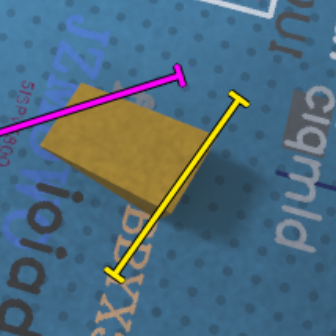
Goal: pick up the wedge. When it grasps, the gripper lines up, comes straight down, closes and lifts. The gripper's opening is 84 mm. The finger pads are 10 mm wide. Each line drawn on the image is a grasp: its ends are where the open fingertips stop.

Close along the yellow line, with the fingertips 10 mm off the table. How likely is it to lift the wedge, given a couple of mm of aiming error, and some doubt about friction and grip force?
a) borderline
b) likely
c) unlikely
b
